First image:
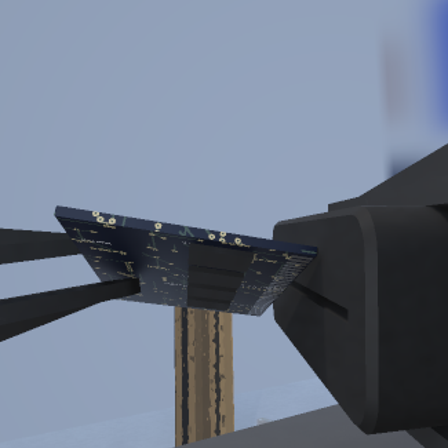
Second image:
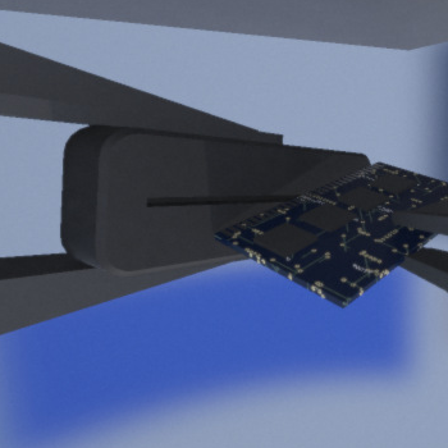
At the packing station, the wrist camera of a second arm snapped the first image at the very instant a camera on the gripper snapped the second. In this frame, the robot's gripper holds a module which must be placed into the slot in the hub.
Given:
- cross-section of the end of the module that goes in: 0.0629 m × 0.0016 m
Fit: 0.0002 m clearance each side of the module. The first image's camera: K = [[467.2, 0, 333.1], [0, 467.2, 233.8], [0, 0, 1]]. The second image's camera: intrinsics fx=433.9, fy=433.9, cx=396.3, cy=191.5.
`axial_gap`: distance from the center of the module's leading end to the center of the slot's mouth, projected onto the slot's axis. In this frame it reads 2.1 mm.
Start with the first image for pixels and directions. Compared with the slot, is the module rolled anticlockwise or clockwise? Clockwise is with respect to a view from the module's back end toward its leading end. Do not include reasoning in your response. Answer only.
Anticlockwise

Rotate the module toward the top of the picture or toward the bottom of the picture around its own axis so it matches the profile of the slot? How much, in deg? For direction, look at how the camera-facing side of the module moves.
Down, 19°

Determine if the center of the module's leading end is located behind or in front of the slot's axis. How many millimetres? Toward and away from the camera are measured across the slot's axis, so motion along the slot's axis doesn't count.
Behind, 14 mm

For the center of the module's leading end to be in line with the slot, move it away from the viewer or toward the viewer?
Toward

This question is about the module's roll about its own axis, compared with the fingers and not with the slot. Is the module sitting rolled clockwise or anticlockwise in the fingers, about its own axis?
Anticlockwise

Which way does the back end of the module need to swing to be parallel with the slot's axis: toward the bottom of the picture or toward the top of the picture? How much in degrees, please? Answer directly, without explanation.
Down, 10°

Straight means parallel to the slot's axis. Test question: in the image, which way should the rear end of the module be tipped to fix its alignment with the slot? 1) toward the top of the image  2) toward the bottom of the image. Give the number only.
2
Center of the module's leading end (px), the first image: (281, 291)
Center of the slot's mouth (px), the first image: (302, 289)
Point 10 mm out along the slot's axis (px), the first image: (251, 291)
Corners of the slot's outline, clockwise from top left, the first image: (279, 272), (346, 308), (346, 322), (279, 280)
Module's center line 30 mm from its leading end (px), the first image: (141, 272)
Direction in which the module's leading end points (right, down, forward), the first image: [0.95, 0.16, 0.25]
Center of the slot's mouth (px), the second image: (269, 199)
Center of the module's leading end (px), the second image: (312, 192)
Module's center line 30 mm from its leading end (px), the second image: (398, 225)
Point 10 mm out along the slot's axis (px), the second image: (297, 203)
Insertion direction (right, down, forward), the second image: [-0.85, -0.11, 0.52]
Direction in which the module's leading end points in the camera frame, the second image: [-0.82, -0.27, 0.50]
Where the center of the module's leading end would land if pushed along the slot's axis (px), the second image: (306, 192)
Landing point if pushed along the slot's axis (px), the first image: (291, 290)
